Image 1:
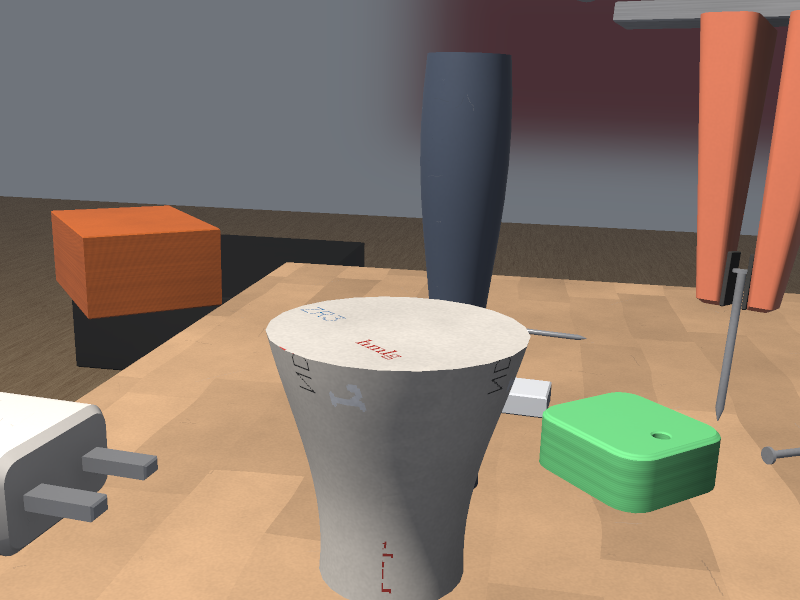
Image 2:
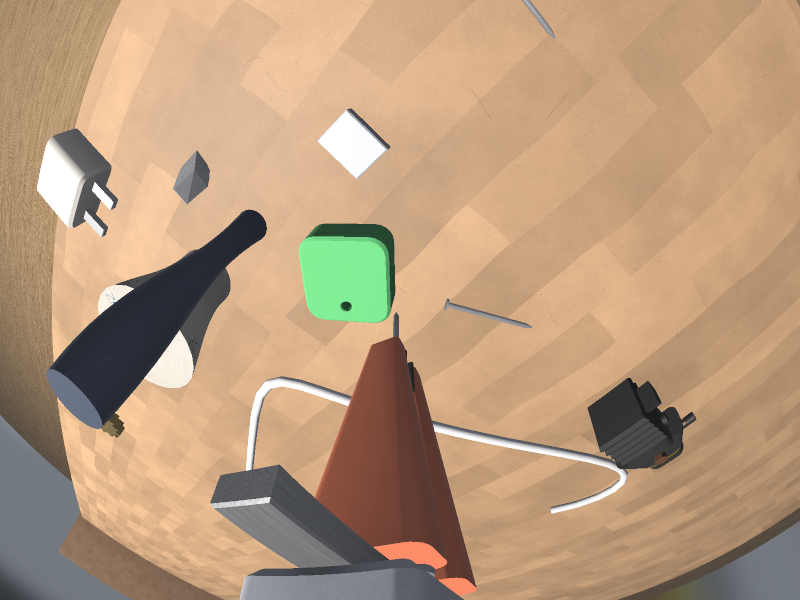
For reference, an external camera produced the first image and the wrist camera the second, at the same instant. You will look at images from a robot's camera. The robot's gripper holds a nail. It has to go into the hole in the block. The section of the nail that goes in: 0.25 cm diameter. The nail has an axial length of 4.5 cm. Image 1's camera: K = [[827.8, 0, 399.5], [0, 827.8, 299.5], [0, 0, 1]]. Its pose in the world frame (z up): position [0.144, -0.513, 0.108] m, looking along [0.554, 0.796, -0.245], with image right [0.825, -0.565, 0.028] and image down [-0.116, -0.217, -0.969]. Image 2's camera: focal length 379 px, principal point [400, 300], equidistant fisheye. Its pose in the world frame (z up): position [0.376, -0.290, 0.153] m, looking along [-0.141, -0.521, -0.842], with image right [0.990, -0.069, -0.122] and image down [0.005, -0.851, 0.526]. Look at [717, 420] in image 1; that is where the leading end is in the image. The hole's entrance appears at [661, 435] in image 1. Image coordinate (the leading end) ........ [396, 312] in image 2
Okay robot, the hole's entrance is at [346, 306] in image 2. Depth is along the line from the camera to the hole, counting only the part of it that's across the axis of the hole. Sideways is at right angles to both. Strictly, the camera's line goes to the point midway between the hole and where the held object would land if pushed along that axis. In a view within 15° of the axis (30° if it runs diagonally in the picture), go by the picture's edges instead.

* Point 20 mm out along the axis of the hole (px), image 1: [669, 367]
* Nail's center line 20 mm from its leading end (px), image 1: [728, 354]
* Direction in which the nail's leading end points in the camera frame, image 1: [-0.11, 0.98, 0.14]
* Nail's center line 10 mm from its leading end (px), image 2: [396, 324]
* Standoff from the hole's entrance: 0.5 mm
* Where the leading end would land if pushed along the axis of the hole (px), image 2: [396, 311]
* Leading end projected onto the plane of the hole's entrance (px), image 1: [717, 422]
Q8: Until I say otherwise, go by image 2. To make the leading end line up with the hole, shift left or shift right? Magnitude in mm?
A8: Left, 21.5 mm
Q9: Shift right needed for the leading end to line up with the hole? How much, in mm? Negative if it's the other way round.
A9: -21.5
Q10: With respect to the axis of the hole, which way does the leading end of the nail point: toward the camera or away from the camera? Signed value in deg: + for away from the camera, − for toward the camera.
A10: +5
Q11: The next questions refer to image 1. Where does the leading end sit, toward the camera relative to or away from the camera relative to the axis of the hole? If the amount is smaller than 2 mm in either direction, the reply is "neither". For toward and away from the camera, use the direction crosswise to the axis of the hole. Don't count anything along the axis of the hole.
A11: Away
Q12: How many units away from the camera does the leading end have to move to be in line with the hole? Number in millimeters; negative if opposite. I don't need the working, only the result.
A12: -17.1
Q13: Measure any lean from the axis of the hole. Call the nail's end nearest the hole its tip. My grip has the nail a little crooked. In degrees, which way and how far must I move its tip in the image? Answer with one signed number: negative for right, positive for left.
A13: -2°
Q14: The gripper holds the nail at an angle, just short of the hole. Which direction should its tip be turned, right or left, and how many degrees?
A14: Right, 2 degrees
